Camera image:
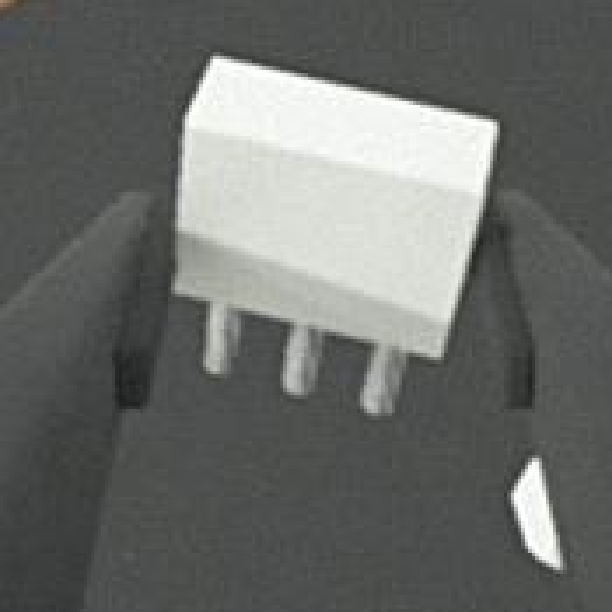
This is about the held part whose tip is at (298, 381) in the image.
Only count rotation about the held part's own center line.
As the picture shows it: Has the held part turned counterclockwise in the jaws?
No

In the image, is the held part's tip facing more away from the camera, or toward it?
Away
